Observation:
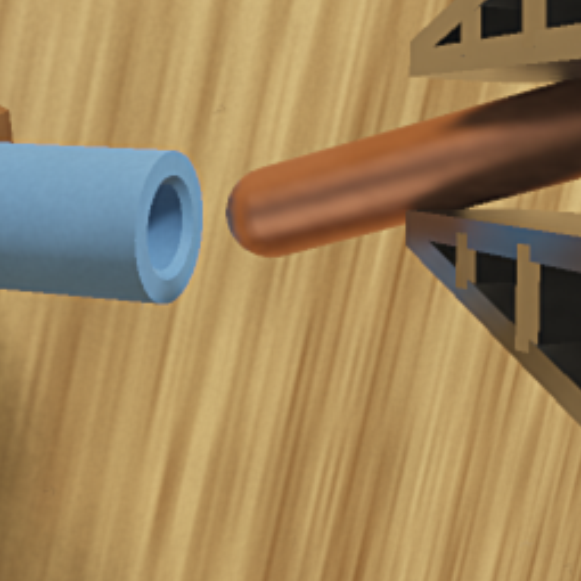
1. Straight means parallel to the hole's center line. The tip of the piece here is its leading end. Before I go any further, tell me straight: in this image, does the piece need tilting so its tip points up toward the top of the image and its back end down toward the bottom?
Yes
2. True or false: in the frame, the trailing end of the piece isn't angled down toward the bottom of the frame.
True
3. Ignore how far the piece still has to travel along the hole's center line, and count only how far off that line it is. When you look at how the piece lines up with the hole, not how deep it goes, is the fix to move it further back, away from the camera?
Yes
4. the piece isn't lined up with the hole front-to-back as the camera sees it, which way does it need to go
back, away from the camera
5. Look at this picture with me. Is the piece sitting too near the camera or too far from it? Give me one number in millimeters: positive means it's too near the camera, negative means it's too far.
+5.4 mm
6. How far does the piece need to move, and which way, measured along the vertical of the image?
0.8 mm toward the bottom
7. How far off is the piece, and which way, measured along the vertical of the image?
0.8 mm toward the top
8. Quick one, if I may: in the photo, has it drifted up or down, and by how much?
Up, 0.8 mm
